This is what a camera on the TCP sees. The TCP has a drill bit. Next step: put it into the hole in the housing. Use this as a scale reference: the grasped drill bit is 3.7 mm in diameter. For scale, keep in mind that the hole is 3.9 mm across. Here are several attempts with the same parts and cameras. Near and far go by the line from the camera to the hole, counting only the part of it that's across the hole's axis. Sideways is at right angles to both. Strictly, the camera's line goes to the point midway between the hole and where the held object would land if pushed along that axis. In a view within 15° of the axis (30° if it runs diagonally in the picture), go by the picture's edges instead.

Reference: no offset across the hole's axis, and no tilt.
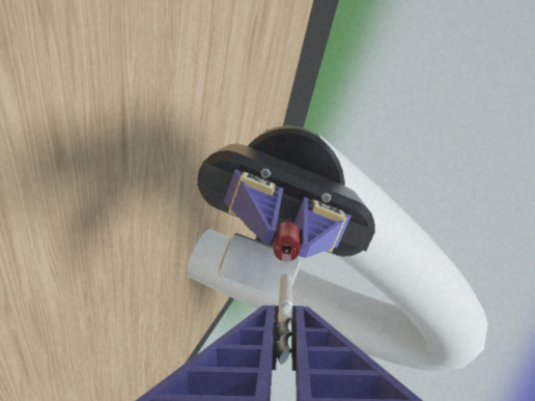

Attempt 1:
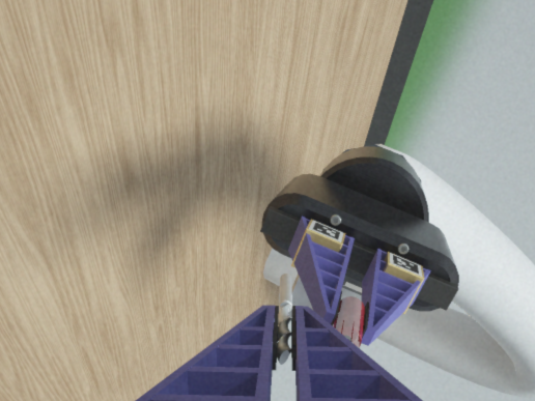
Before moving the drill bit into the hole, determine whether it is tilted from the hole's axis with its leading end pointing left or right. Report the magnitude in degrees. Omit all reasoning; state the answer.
9° left

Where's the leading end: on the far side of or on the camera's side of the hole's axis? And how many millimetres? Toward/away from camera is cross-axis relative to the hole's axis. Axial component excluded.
16 mm to the camera's side

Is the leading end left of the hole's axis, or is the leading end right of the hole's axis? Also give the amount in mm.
24 mm left

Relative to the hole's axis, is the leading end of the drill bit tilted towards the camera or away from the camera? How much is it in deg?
5° away
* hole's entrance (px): (345, 340)
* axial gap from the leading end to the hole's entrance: 3 mm

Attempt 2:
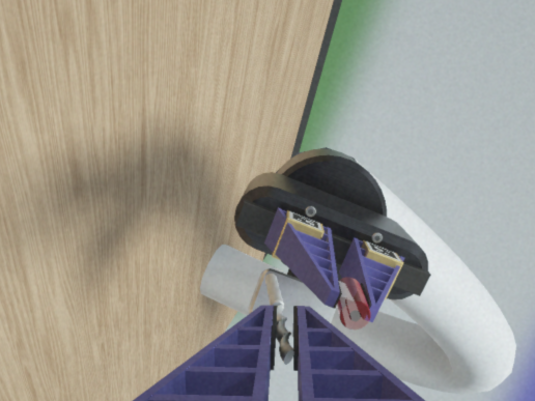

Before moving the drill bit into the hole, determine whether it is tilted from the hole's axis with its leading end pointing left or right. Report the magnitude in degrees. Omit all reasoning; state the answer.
6° left

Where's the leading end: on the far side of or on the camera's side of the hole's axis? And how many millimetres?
17 mm to the camera's side

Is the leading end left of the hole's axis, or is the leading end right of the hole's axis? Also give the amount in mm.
25 mm left

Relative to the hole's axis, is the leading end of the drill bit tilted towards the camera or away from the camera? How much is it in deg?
1° towards
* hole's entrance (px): (355, 316)
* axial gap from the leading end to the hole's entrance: 3 mm

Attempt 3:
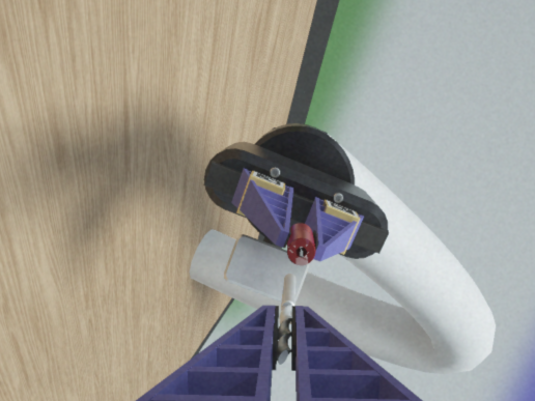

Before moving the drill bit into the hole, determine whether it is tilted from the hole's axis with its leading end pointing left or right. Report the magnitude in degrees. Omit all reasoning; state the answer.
2° right

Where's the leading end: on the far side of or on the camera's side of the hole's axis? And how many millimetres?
2 mm to the far side

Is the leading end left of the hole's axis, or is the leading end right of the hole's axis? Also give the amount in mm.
4 mm left

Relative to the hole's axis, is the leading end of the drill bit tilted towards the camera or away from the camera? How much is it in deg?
0°
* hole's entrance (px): (301, 252)

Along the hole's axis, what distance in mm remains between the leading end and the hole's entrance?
Unclear when looking along the axis: about 18 to 37 mm. A look from the side would settle it.

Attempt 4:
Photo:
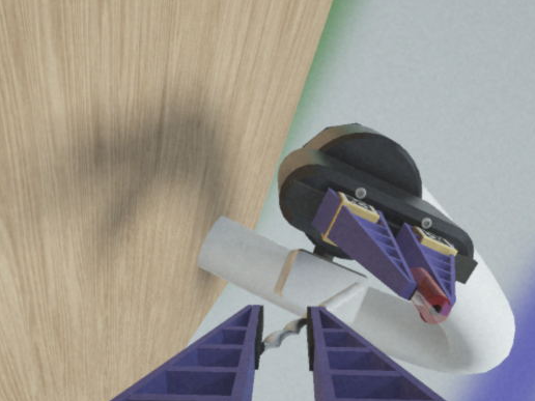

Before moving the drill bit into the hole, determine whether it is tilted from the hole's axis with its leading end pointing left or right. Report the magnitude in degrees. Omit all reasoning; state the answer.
24° right

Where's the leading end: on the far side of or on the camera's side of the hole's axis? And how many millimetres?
20 mm to the camera's side

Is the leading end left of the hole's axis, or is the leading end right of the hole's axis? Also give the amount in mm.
17 mm left

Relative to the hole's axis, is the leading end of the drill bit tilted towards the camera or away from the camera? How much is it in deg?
22° away
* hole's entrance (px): (435, 310)
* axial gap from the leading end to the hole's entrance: 1 mm

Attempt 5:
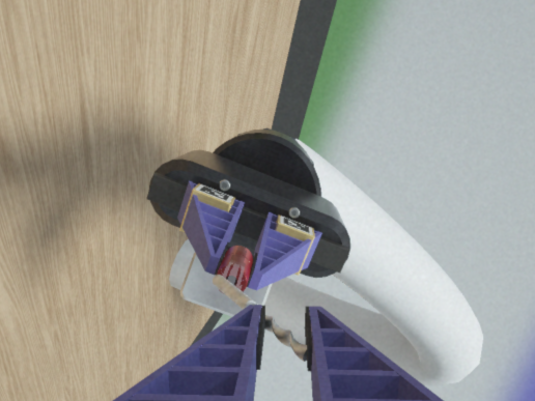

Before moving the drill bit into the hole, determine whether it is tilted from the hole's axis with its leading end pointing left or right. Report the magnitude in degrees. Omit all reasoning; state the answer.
26° left

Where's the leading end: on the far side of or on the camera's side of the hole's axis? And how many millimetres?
1 mm to the camera's side

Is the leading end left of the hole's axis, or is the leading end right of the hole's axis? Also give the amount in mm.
4 mm left
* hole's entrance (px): (231, 281)
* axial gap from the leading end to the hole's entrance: 5 mm

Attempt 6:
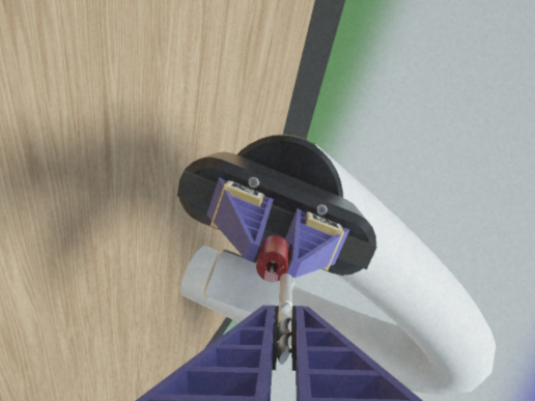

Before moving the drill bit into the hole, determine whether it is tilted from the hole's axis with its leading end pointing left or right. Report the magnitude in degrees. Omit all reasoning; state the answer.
0°

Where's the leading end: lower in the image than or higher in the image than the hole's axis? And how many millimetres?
3 mm lower

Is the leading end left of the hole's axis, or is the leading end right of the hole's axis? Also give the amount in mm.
4 mm right

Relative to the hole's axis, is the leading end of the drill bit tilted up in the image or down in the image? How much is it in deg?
2° up
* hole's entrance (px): (272, 267)

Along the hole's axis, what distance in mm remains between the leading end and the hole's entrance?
Unclear when looking along the axis: about 0 to 15 mm. A look from the side would settle it.
